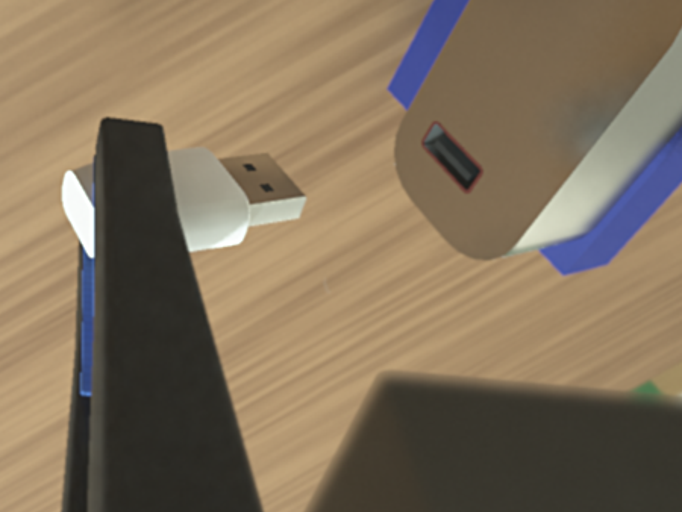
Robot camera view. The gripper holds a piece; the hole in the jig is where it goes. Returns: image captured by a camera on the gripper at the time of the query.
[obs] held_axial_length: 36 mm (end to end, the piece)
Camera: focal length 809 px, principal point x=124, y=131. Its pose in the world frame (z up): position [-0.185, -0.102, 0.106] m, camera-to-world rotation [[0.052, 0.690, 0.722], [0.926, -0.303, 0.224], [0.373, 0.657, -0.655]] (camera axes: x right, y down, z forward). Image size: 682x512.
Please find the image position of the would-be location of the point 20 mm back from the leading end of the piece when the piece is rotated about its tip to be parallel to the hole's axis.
x=175, y=200

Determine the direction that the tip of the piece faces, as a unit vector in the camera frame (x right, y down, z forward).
[0.90, -0.09, 0.42]

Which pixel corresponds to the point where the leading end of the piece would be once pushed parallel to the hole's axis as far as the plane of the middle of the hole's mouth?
x=446, y=159

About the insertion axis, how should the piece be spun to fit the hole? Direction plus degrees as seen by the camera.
CW 6°

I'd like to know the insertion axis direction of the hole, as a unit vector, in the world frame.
[0.28, 0.96, 0.00]

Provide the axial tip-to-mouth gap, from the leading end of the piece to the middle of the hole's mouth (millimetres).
36 mm

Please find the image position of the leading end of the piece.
x=283, y=184

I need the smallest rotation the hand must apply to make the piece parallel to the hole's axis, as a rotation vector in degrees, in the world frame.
[0, 0, 1]

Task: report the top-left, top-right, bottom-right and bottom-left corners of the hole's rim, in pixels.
x=435, y=122, x=481, y=170, x=467, y=192, x=422, y=143

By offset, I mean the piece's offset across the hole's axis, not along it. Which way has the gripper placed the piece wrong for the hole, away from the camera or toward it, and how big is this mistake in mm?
Away from the camera, 1 mm.

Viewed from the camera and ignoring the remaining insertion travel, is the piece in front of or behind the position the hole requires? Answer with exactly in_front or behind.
behind

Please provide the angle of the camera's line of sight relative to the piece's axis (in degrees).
54 degrees

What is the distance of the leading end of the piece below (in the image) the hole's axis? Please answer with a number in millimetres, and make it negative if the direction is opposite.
0

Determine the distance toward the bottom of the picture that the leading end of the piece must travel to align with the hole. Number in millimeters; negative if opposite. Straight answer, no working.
0

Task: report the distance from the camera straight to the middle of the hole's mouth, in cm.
15.7 cm

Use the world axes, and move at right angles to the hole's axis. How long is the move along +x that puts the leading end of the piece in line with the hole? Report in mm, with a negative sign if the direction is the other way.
-1

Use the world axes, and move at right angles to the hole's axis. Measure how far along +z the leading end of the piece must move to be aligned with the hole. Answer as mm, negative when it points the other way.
0

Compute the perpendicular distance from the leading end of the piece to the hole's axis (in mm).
1 mm
